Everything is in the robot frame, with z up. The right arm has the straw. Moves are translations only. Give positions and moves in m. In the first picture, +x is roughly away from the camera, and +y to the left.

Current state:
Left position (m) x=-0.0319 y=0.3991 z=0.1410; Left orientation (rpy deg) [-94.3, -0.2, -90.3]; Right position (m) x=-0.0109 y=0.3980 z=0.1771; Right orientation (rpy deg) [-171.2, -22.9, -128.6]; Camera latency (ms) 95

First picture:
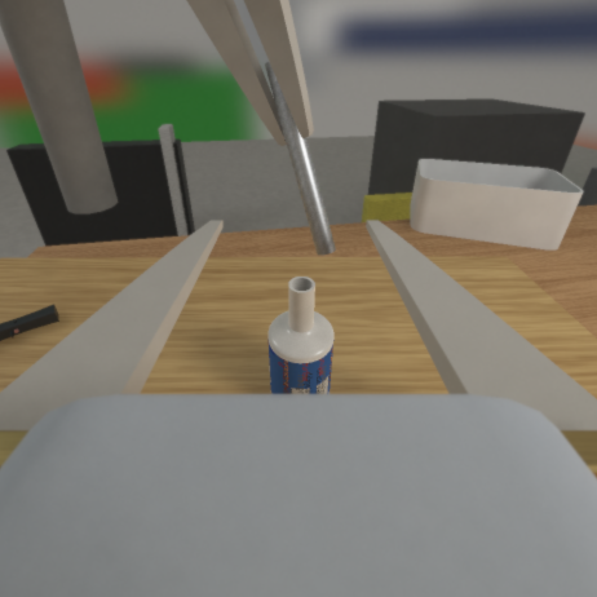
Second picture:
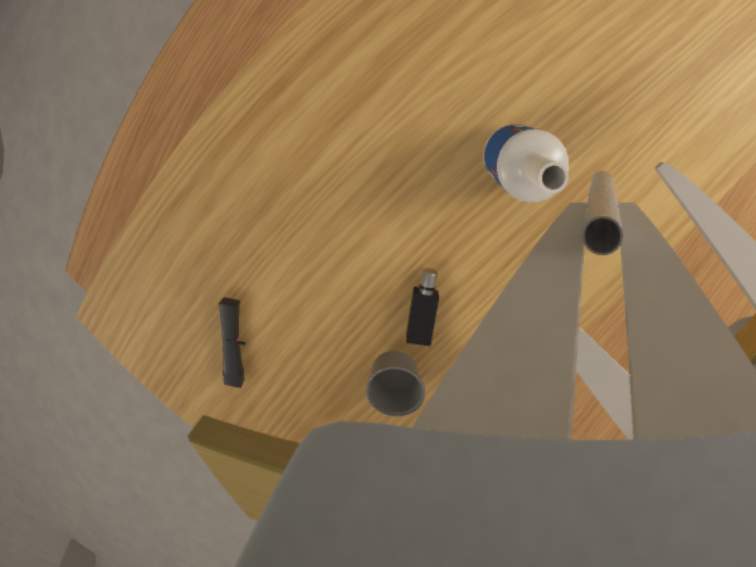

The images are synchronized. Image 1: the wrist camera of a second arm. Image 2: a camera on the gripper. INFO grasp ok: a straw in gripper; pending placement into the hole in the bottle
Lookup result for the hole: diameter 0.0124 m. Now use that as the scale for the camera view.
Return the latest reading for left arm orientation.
[-94.3, -0.2, -90.3]

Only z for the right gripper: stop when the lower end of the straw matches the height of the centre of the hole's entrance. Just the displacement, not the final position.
x=0.0000 y=0.0000 z=-0.0280
